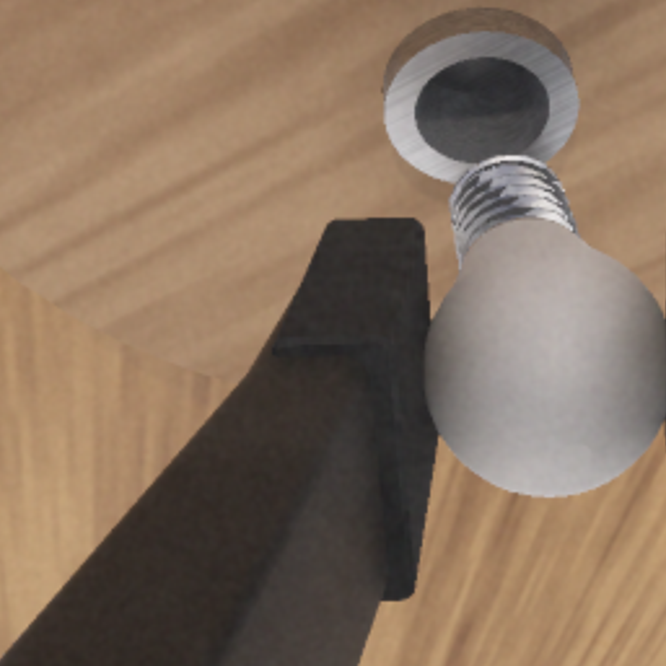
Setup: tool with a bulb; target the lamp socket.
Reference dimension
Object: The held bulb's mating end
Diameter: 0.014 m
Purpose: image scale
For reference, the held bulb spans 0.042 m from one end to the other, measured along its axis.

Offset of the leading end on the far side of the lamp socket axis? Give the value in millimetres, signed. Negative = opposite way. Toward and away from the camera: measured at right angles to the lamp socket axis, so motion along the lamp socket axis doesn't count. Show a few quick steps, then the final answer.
Leading end at [506, 200], lamp socket at [482, 112]
Gap along the axis ≈ 4.1 mm
Pushed straight in, it lands at [503, 178]
Its miss has a component of 67.8 px to the far side
Scale that way ≈ 6.47 px/mm
Offset = 67.8 / 6.47 = 10.5 mm
So: 10.5
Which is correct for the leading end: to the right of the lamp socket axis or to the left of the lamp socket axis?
right
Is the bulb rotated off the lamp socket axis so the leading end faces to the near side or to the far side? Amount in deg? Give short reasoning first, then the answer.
Leading end at [506, 200]
30 mm back along its center line: [550, 370]
If it were straight, that would be at [537, 404]
The difference has a component of 28.6 px to the near side
At about 6.25 px/mm, that's 28.6 / 6.25 = 4.6 mm
Its rear end leans asin(4.6 / 30) = 9° that way, so its leading end points to the far side
So: far side, 9°
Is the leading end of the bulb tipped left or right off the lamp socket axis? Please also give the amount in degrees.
left, 3°
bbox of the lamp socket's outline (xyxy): [414, 57, 549, 163]
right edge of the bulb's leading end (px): [562, 190]
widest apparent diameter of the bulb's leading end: 113 px
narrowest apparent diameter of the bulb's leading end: 93 px
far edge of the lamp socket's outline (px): [490, 162]
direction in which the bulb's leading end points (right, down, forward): [-0.20, -0.55, 0.81]
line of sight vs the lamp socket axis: 39°
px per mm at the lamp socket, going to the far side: 6.8
